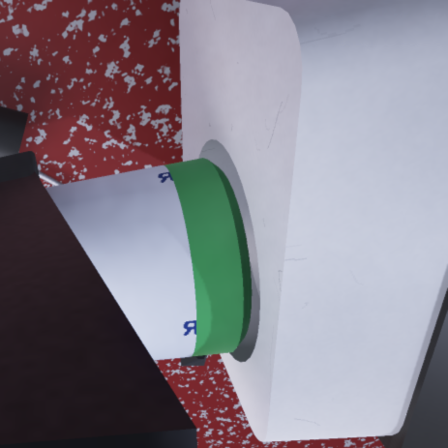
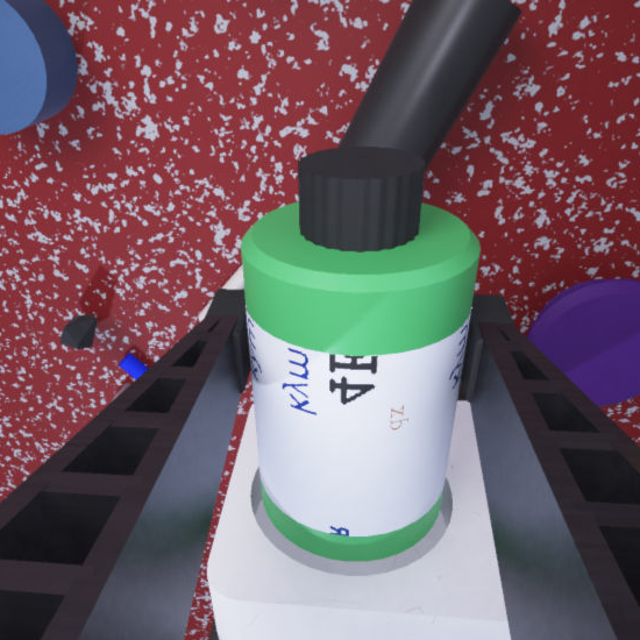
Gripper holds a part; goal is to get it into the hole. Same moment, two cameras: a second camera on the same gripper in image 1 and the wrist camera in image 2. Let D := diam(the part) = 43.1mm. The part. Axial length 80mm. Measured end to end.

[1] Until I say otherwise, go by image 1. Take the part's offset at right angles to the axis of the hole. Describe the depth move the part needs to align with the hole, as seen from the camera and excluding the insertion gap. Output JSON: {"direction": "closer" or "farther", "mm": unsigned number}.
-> {"direction": "farther", "mm": 1.0}

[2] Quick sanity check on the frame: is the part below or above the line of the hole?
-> Below
